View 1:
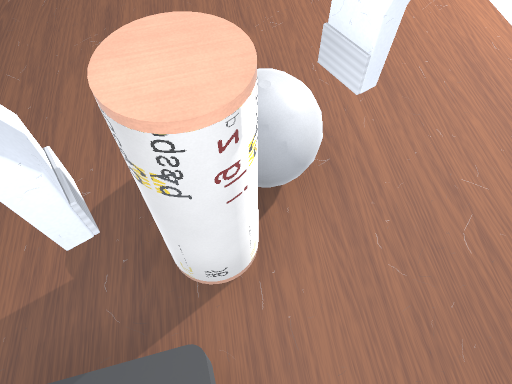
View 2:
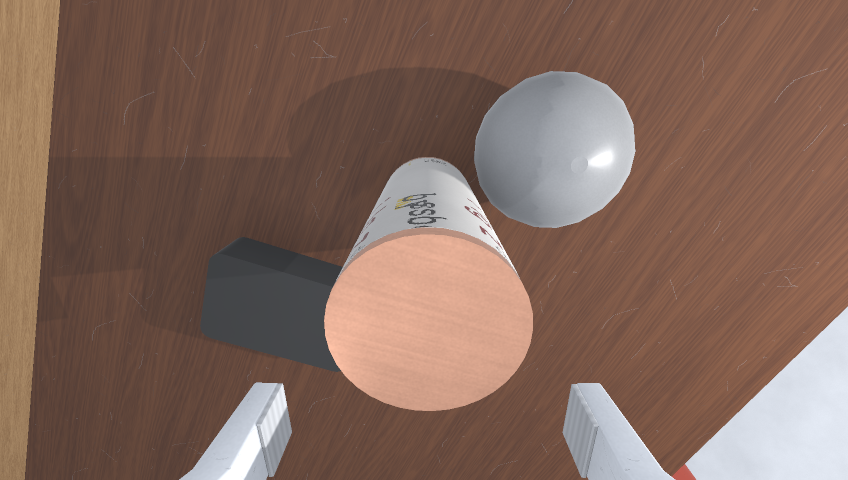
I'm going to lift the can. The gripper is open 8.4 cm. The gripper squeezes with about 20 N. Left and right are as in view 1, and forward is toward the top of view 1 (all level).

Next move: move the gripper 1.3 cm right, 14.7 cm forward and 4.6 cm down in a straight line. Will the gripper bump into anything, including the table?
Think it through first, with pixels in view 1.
Path of the gripper's tip: (225, 134) to (263, 0)
Height above the table: 12.8 cm to 8.3 cm
After 2.7 cm, a finger hits the can at (96, 97).
Answer: Yes
